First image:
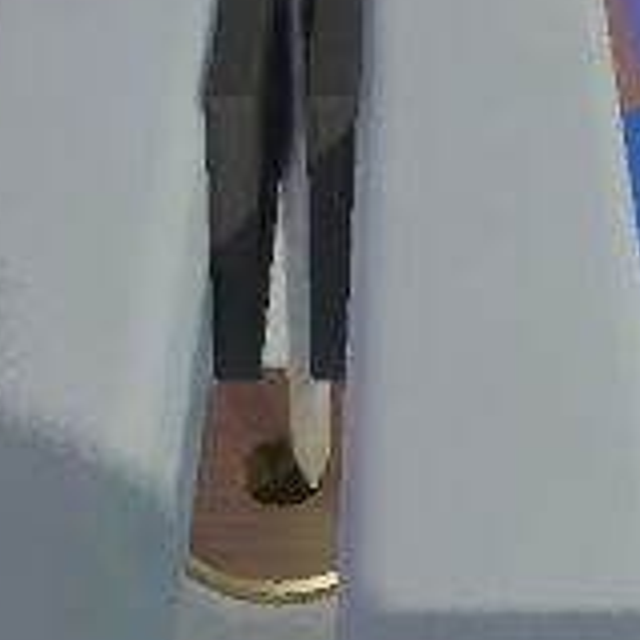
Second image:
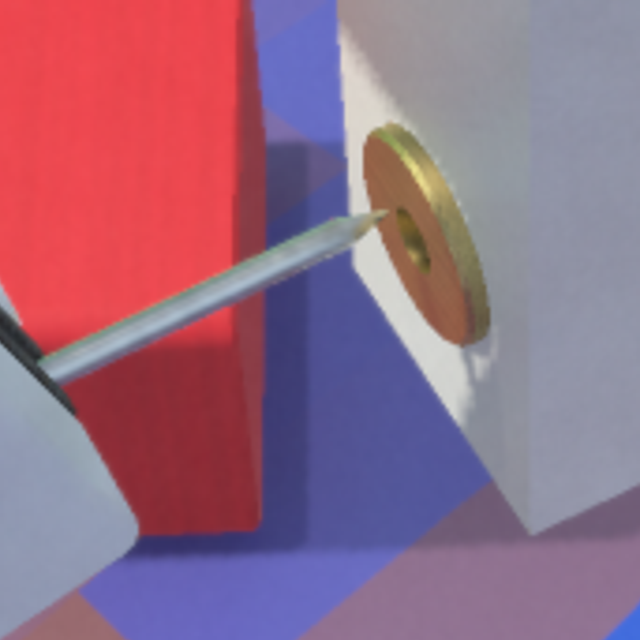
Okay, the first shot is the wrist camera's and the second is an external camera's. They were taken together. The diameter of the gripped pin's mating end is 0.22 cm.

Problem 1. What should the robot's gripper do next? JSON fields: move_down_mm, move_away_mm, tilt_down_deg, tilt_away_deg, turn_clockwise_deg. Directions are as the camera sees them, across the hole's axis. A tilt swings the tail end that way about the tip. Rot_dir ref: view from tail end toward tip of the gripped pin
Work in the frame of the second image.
{"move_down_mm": 2.4, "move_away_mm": 0.3, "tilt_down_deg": -3, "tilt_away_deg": -4, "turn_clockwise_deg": 0}
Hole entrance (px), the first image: (282, 471)
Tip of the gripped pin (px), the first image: (312, 486)
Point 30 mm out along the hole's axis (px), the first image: (261, 110)
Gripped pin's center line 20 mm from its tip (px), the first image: (304, 233)
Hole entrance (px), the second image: (413, 241)
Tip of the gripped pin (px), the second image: (387, 211)
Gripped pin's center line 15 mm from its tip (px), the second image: (177, 312)
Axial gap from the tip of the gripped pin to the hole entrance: 1 mm
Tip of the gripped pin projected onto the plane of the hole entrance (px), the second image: (400, 206)
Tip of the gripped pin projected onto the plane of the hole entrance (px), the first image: (313, 496)
